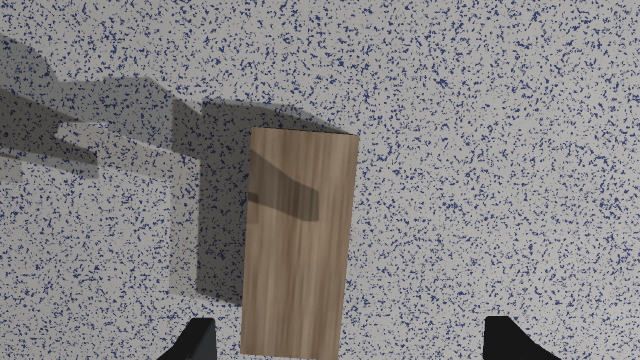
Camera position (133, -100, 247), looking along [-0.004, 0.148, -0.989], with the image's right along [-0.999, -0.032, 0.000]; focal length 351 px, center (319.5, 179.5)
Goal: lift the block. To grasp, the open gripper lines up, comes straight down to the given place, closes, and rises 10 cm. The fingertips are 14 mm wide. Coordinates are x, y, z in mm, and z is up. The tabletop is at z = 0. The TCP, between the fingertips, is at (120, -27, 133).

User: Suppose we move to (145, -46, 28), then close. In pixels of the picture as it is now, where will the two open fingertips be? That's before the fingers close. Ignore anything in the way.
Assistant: (224, 212) and (372, 211)

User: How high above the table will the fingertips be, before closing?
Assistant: 28 mm

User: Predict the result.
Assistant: It's held firmly, and lifts cleanly.

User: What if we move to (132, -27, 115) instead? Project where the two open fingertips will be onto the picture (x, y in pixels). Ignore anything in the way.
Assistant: (198, 312) and (432, 310)
